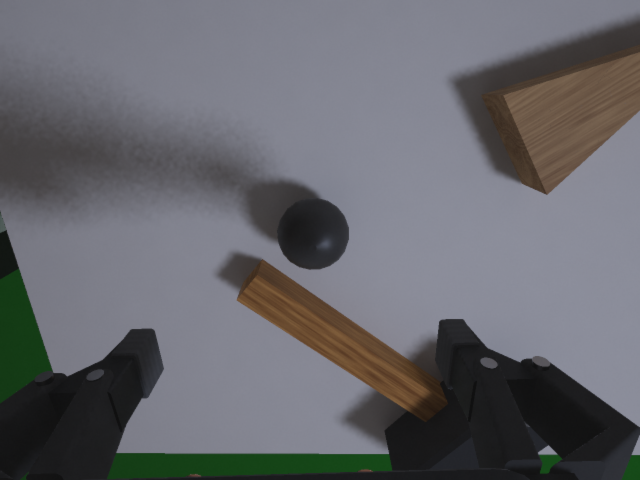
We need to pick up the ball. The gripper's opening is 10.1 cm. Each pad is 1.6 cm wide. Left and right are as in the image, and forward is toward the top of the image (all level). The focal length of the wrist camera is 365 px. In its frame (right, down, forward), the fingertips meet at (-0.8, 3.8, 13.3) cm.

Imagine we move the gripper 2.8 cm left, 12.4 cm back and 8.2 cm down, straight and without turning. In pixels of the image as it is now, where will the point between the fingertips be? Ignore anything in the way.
(267, 415)

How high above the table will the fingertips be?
2.1 cm

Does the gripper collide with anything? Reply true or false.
false

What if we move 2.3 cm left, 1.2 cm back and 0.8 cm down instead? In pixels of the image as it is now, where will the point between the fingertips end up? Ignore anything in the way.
(240, 357)

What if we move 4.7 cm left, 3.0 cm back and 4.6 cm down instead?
(212, 336)

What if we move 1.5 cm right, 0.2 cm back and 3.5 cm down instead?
(333, 298)

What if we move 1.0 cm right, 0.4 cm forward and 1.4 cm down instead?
(324, 314)
